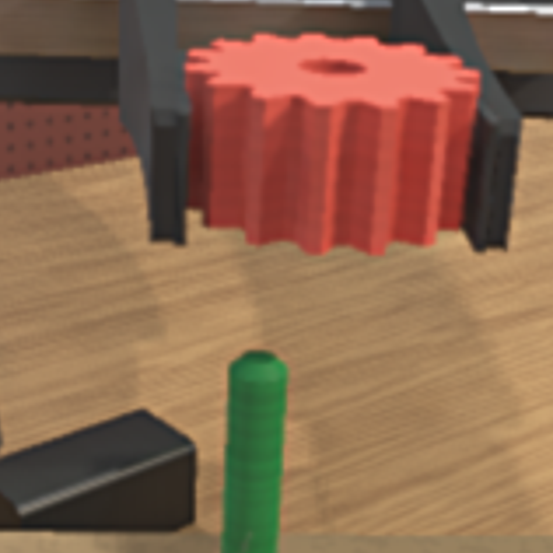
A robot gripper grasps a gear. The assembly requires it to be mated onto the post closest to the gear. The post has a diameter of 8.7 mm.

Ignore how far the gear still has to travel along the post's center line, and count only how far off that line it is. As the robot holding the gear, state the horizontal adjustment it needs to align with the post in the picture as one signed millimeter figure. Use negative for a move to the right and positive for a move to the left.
+8 mm
